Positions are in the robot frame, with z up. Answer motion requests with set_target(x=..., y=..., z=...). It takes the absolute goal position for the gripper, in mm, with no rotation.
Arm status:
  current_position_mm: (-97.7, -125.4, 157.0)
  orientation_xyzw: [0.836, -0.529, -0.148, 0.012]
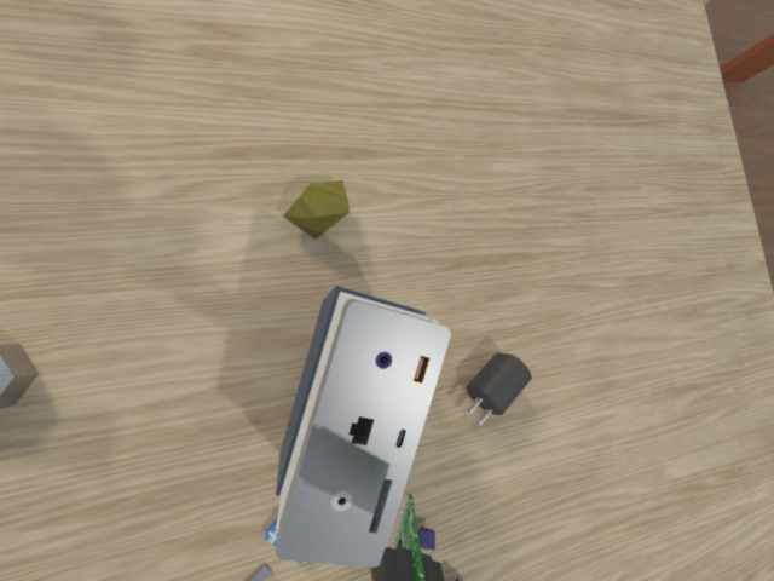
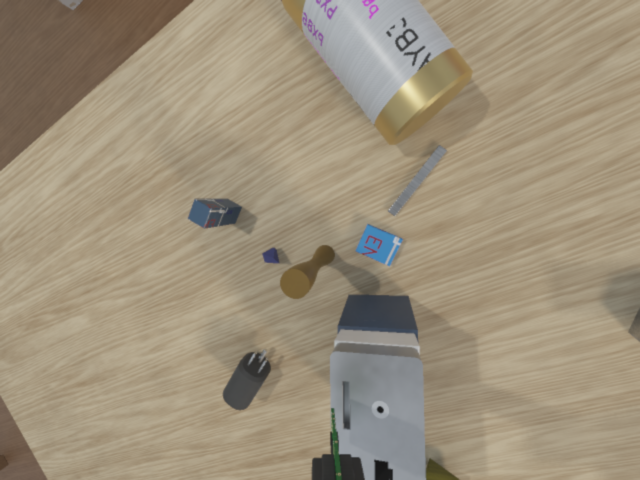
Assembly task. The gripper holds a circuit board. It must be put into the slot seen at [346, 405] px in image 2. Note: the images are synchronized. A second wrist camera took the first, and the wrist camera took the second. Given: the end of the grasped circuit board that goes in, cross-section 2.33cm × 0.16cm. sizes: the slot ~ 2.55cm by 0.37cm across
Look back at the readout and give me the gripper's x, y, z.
(-97.7, -125.4, 157.0)
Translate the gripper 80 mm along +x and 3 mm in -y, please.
set_target(x=-17.7, y=-128.4, z=157.0)
